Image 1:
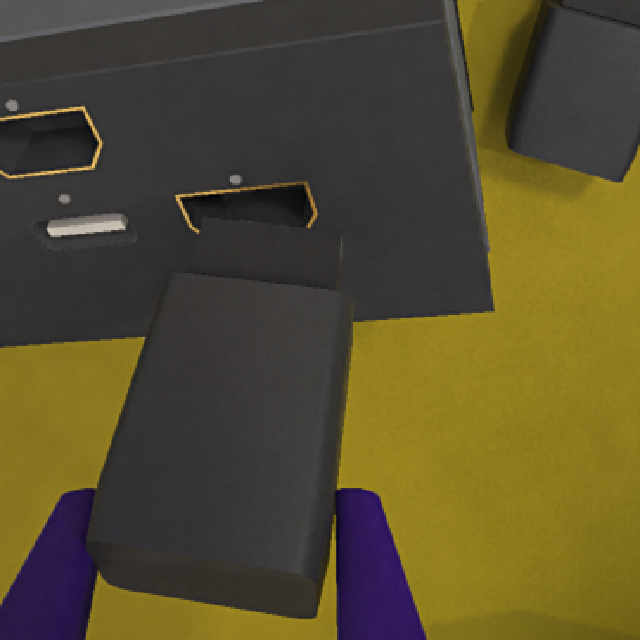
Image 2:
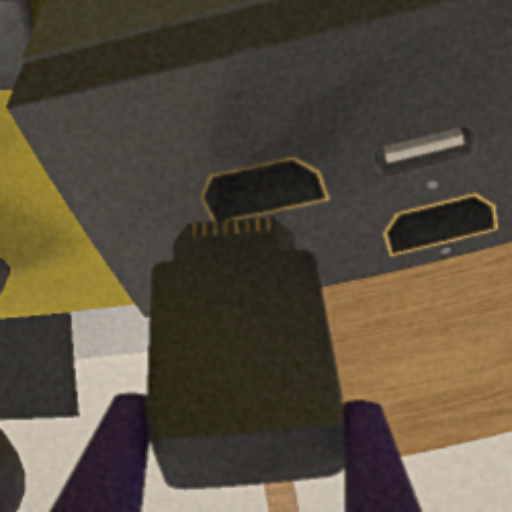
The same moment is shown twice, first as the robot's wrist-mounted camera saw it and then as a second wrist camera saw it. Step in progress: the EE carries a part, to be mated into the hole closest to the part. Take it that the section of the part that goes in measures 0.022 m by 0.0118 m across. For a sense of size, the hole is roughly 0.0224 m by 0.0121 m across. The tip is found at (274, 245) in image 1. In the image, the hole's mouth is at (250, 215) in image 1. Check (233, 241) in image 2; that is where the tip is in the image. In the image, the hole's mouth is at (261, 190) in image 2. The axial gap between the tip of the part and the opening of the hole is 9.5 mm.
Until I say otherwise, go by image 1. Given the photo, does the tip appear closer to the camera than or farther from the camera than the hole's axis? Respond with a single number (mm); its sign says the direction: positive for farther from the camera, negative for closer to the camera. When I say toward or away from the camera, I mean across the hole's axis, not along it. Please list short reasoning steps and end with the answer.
Image 1: tip at (274, 245), hole at (250, 215)
Image 2: tip at (233, 241), hole at (261, 190)
Let g be the gap along the axis, d the offset away from image 1's camera, and s the offset to the right in image 1
s ≈ 4.8 mm
In image 1 it looks 4.0 mm out along the axis: 0.75 g + 0.66 d - 0.02 s = 4.0
In image 2 it looks 9.5 mm out along the axis: 0.72 g - 0.69 d - 0.09 s = 9.5
Solving: g = 9.5 mm, d = -4.5 mm
Answer: -4.5
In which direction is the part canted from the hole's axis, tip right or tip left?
Right
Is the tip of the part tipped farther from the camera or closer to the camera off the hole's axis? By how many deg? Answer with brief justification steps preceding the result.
Tip at (274, 245)
30 mm back along its center line: (233, 438)
If it were straight, that would be at (245, 430)
The difference has a component of 11.8 px farther from the camera
At about 4.1 px/mm, that's 11.8 / 4.1 = 2.9 mm
Its tail end leans asin(2.9 / 30) = 6° that way, so its tip points closer to the camera
Answer: Closer, 6 degrees
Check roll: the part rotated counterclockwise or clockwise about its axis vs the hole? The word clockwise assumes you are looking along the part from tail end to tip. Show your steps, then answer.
Across its tip, its midline runs from (207, 238) to (342, 253)
Matched to the hole, that would run from (210, 247) to (340, 243)
So it's rolled about 13° clockwise
Answer: Clockwise
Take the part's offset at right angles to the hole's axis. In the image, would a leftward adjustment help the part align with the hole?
Yes
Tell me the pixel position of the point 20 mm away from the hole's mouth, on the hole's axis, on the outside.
(230, 314)
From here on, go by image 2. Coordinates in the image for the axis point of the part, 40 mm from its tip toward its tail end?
(248, 426)
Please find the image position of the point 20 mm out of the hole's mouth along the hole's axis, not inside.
(264, 272)
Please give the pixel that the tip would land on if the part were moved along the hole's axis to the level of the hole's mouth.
(233, 204)
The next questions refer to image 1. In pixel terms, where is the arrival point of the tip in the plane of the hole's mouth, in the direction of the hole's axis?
(281, 201)
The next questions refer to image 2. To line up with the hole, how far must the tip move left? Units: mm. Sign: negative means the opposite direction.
-5.3
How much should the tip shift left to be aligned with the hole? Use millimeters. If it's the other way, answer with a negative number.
-5.3
